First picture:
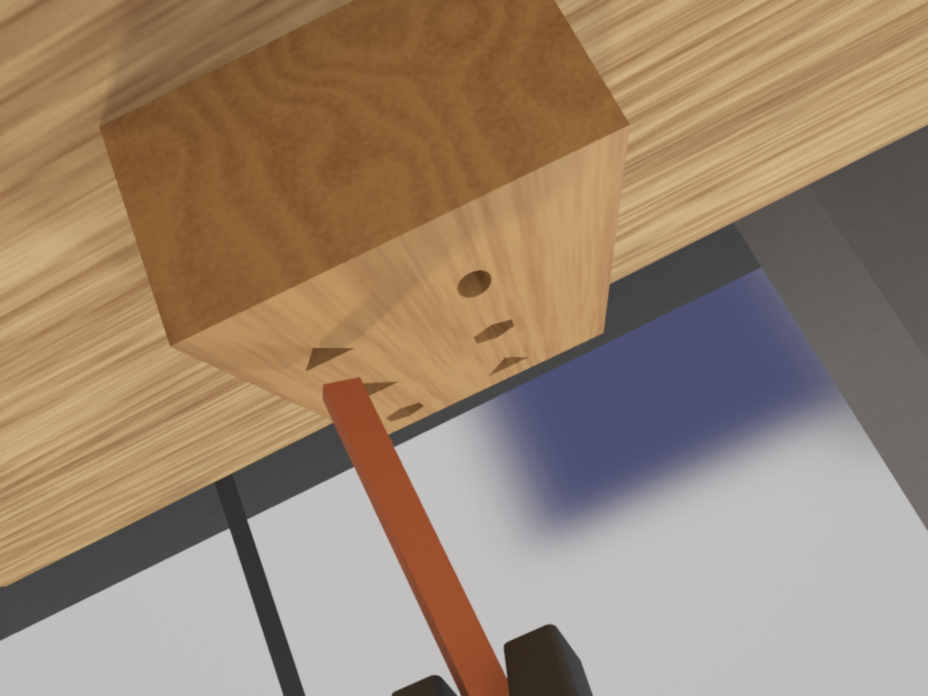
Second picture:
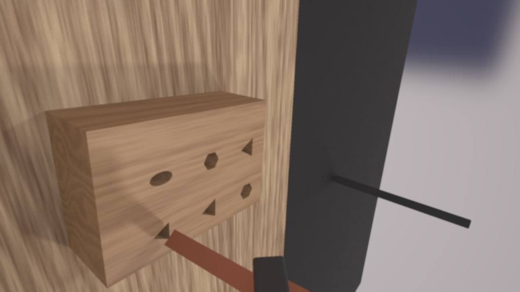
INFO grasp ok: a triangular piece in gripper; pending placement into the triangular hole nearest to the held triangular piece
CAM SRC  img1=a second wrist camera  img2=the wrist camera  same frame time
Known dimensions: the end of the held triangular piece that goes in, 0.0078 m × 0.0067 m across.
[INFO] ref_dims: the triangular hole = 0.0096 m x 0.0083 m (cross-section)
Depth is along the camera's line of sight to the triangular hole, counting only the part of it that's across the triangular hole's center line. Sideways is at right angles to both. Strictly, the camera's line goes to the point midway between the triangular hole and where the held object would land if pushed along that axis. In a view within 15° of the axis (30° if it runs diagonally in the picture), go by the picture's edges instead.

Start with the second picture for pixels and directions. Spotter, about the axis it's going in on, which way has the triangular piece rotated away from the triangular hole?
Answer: Counterclockwise
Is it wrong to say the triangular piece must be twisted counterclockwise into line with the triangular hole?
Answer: Yes
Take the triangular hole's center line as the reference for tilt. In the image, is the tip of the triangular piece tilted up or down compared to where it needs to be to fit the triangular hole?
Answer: down
